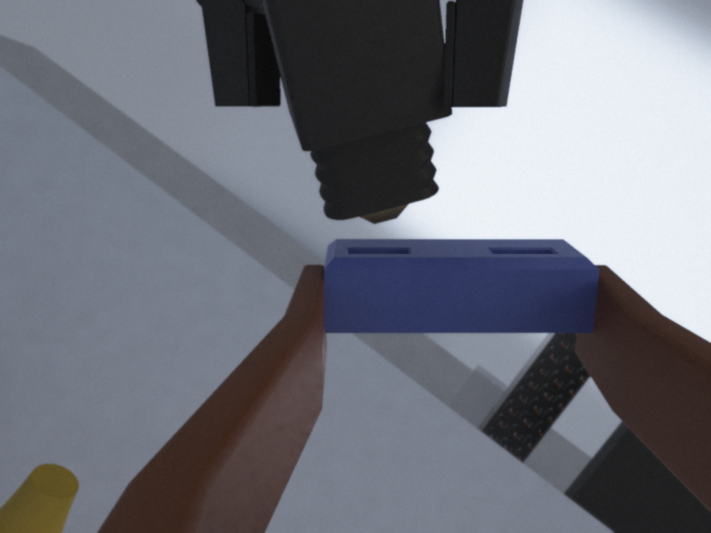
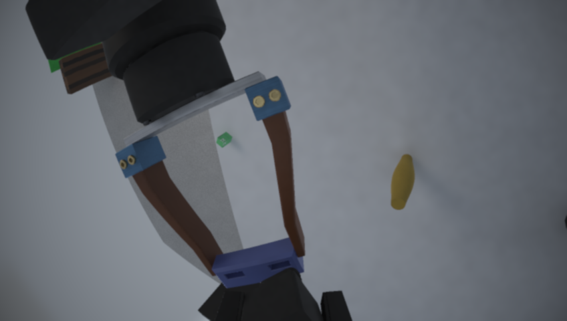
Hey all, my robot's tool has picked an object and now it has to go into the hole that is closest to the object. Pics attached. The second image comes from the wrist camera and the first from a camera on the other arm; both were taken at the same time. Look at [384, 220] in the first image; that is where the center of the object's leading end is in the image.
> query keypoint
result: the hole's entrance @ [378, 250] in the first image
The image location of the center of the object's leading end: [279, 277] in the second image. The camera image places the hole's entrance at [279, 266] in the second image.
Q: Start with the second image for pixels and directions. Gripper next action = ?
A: Swing the object's rear end 4 degrees left and 19 degrees away from the camera, pivoting on its tip. Twist it 9 degrees clockwise, as seen from its rear end. Move the object 3.8 mm towards the camera. Then slide it straight in.

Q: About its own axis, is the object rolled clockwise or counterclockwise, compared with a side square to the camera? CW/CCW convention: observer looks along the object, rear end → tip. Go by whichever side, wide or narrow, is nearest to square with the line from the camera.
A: counterclockwise

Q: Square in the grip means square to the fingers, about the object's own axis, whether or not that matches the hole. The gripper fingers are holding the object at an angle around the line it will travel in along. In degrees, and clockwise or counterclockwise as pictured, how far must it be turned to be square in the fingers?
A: 31 degrees, clockwise
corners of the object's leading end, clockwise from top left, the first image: [373, 221], [395, 215], [396, 218], [374, 224]
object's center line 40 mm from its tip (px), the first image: [350, 32]
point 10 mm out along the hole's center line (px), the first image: [379, 204]
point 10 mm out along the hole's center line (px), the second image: [279, 278]
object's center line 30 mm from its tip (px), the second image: [282, 307]
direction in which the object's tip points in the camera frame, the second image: [-0.07, -0.04, 1.00]
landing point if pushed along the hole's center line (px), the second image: [279, 270]
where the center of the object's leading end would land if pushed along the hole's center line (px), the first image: [384, 246]

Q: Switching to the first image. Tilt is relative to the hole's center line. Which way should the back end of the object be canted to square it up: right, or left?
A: It should be canted right.

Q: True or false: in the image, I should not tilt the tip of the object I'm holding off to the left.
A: False
